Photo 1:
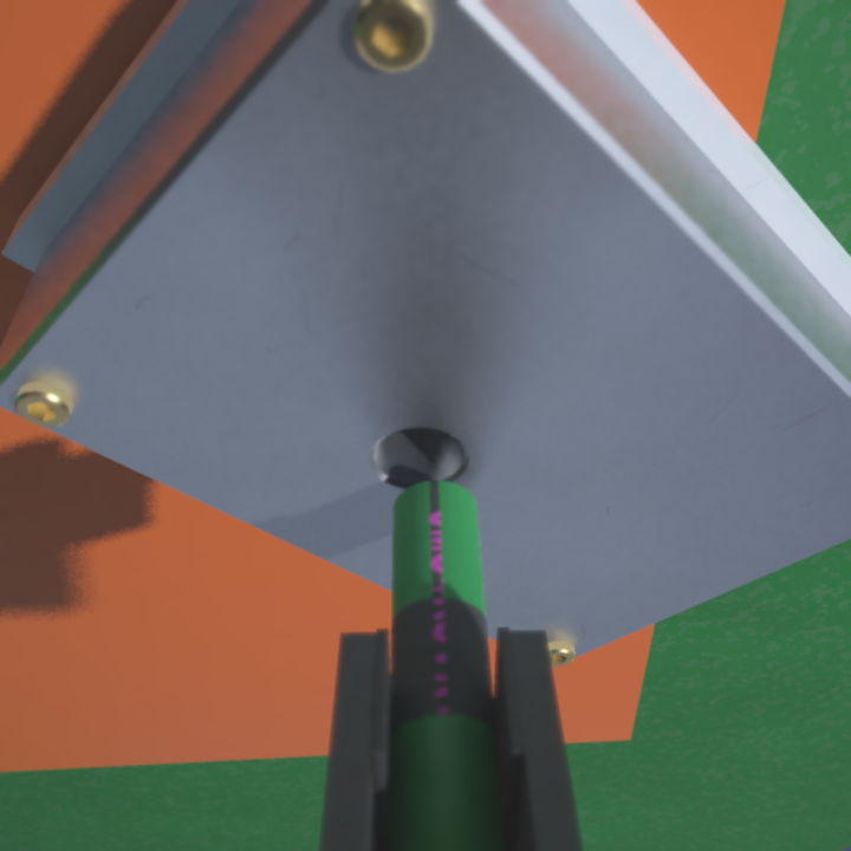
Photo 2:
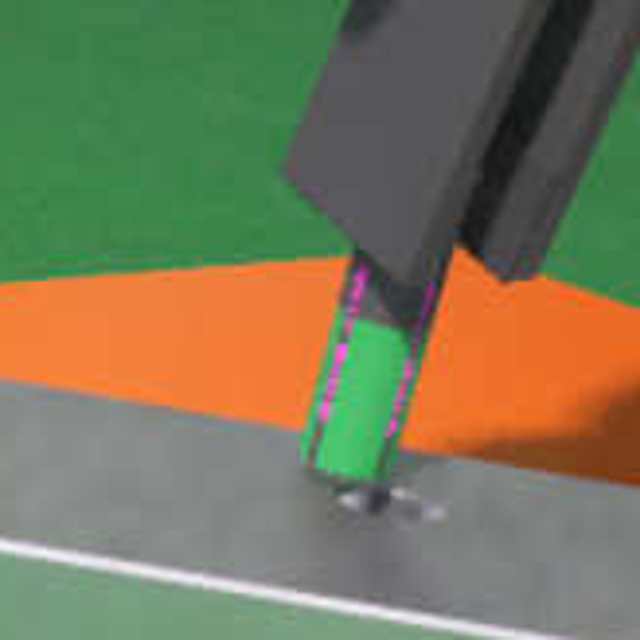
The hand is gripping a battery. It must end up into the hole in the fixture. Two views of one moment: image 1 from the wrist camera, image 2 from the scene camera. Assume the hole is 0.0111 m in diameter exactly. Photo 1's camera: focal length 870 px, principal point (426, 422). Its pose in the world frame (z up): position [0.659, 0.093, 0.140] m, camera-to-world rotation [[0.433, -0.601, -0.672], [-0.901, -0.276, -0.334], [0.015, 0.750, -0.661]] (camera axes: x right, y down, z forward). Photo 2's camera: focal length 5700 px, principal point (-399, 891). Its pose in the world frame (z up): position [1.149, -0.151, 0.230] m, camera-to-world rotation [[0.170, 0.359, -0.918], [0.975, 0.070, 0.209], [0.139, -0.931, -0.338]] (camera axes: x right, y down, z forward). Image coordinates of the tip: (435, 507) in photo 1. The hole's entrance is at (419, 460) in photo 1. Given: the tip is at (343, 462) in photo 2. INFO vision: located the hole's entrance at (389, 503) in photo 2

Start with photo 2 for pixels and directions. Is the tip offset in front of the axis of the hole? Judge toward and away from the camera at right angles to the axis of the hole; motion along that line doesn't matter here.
no
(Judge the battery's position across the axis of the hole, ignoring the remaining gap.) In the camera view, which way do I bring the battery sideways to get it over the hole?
To the right
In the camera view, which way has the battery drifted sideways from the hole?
To the left
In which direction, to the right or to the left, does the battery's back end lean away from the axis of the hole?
right
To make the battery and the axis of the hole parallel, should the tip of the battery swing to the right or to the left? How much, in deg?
right, 4 degrees
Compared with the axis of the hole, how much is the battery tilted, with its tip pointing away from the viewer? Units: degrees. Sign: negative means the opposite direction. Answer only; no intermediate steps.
5
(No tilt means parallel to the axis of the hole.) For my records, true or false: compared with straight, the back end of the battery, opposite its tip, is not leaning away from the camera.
True
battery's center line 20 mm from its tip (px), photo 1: (439, 645)
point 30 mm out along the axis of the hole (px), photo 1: (422, 696)
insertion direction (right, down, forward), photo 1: [-0.01, -0.75, 0.66]
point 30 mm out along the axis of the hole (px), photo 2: (442, 233)
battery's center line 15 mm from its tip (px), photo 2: (379, 334)
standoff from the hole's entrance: 0.003 m
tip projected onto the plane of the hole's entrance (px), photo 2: (339, 487)
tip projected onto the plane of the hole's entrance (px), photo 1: (434, 489)
